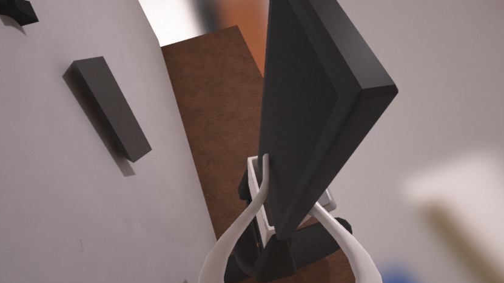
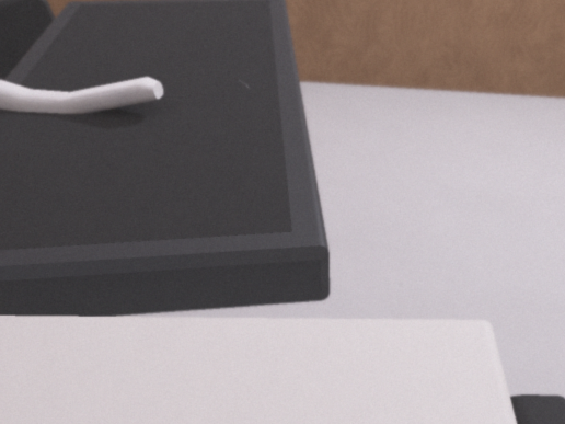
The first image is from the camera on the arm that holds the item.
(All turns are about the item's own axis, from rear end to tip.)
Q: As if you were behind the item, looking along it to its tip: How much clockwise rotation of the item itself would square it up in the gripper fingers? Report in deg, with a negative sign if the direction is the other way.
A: 13
